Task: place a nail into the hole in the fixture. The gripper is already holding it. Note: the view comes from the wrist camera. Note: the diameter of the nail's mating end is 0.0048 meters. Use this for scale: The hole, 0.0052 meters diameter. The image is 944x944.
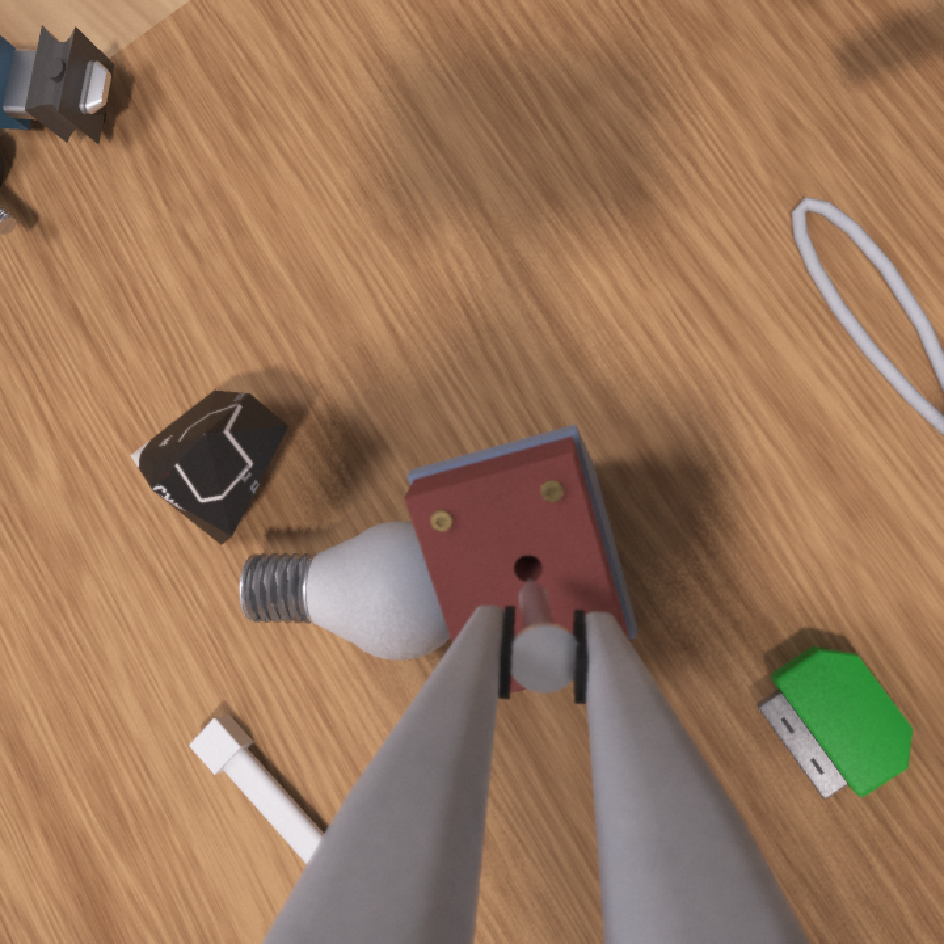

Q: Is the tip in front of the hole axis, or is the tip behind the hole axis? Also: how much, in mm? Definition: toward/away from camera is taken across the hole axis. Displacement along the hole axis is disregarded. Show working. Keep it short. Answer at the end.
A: Tip at (530, 580), hole at (528, 568)
Gap along the axis ≈ 7.5 mm
Pushed straight in, it lands at (530, 564)
Its miss has a component of 4.2 px toward the viewer
Scale that way ≈ 5.22 px/mm
Offset = 4.2 / 5.22 = 0.8 mm
Answer: in front, 0.8 mm
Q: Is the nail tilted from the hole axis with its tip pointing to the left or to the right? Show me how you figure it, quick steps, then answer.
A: Tip at (530, 580)
20 mm back along its center line: (539, 630)
If it were straight, that would be at (527, 629)
The difference has a component of 12.2 px to the right
At about 6.61 px/mm, that's 12.2 / 6.61 = 1.8 mm
Its tail end leans asin(1.8 / 20) = 5° that way, so its tip points to the left
Answer: left
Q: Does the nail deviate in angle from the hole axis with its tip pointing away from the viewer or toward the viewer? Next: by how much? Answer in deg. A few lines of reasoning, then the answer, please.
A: Tip at (530, 580)
20 mm back along its center line: (539, 630)
If it were straight, that would be at (527, 629)
The difference has a component of 0.9 px away from the viewer
At about 6.07 px/mm, that's 0.9 / 6.07 = 0.1 mm
Its tail end leans asin(0.1 / 20) = 0° that way
Answer: 0°
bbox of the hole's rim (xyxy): [513, 555, 542, 582]
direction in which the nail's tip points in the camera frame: [-0.01, -0.27, 0.96]
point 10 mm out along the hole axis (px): (527, 589)
